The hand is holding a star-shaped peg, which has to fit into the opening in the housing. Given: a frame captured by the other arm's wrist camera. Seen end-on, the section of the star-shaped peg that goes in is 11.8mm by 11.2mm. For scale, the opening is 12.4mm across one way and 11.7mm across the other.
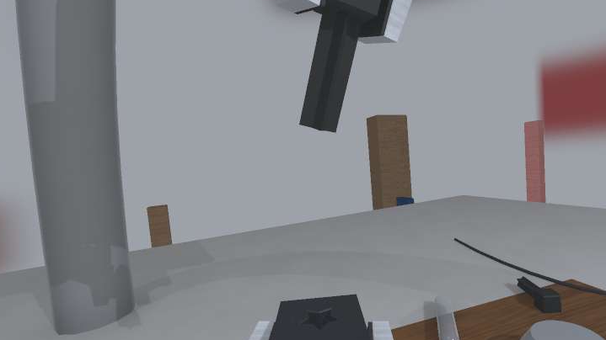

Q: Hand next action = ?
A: Swing the star-shaped peg's tail end 15° to the left and 12° further from the camera, pivoting on its leading end. Turn it 12° clockwise, as seen from its tail end. Shift the star-shaped peg 1.8 mm to the left and 3.7 mm nearer to the camera. Then push it straight in.
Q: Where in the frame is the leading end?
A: (316, 127)
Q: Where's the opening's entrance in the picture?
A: (319, 317)
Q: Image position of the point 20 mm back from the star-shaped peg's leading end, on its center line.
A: (331, 62)
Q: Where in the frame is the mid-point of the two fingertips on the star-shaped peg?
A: (338, 24)
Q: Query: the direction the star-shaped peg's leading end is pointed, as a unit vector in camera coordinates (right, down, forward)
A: [-0.25, 0.94, 0.23]
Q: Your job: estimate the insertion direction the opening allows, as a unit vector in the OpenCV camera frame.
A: [0.04, 1.00, 0.06]
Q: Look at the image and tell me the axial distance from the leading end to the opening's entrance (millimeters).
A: 60.1
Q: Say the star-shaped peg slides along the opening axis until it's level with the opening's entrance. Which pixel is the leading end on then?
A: (324, 311)
